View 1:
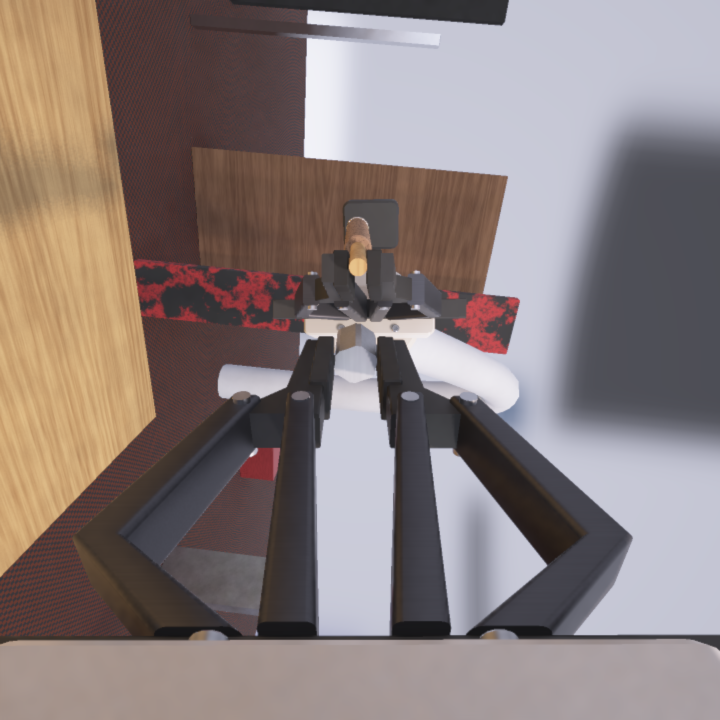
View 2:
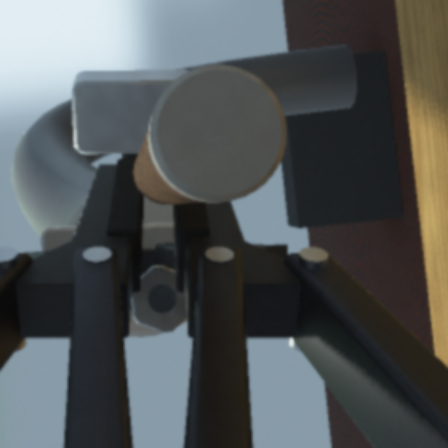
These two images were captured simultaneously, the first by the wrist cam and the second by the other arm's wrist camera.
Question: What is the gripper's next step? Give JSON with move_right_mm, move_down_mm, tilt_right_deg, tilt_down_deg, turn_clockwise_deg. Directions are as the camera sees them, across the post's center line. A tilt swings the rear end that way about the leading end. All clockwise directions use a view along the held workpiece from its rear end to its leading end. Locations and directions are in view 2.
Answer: {"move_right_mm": -1.7, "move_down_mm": -28.0, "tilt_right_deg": 0, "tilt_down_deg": -9, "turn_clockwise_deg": 0}
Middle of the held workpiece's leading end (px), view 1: [355, 340]
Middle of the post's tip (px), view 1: [358, 267]
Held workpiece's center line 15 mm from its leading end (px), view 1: [355, 363]
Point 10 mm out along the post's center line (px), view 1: [358, 274]
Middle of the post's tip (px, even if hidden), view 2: [155, 180]
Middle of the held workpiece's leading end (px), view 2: [162, 298]
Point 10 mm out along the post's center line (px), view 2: [153, 182]
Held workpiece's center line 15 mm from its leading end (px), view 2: [158, 300]
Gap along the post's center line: 1.3 mm
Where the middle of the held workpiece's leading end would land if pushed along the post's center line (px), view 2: [162, 299]
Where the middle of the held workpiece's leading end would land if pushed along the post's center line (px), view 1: [355, 339]
